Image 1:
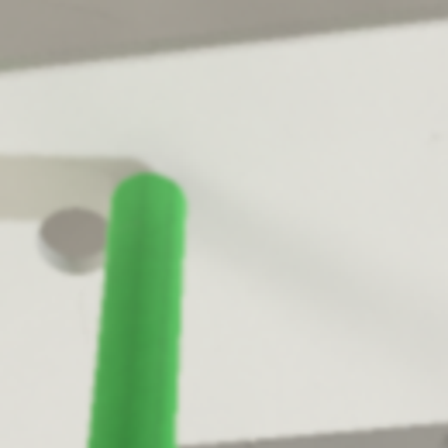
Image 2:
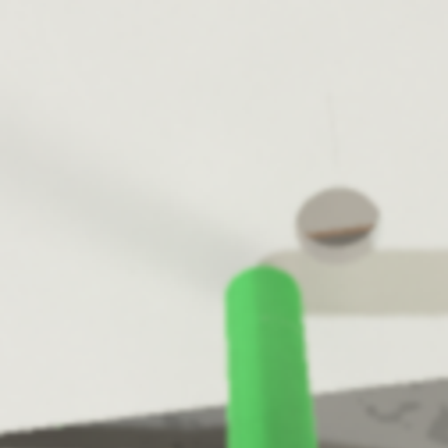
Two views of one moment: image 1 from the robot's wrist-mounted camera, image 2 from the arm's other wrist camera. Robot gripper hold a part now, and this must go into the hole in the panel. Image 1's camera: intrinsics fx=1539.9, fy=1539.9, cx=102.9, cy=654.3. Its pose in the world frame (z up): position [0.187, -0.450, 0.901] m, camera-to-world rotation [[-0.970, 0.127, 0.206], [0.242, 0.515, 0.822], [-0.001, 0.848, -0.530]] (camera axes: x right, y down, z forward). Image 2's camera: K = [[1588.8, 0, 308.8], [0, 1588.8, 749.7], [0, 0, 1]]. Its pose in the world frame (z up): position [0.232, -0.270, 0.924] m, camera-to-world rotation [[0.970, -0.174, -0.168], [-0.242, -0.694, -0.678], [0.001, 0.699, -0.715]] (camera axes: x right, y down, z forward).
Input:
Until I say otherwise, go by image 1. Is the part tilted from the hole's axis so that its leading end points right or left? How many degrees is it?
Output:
2° right
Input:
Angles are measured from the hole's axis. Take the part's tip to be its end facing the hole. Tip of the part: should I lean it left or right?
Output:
Left.
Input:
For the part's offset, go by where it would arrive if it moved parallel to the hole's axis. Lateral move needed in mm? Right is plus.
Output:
-7 mm
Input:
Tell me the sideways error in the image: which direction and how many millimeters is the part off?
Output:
Right, 7 mm
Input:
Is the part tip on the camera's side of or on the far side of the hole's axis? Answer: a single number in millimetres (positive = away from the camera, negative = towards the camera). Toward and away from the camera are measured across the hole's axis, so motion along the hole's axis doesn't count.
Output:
-6
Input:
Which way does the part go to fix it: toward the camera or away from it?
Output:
Away from the camera, 6 mm.
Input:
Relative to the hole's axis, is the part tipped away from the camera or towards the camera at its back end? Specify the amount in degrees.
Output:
0°
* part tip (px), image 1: (148, 205)
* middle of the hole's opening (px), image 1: (76, 242)
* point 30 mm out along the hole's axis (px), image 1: (67, 438)
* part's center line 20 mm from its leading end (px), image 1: (139, 332)
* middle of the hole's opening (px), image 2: (338, 226)
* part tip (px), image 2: (262, 299)
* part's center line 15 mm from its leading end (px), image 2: (269, 397)
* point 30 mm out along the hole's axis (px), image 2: (349, 430)
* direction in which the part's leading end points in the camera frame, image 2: [-0.06, -0.78, 0.62]
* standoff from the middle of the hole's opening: 3 mm
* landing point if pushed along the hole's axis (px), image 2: (262, 283)
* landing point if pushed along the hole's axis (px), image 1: (148, 190)
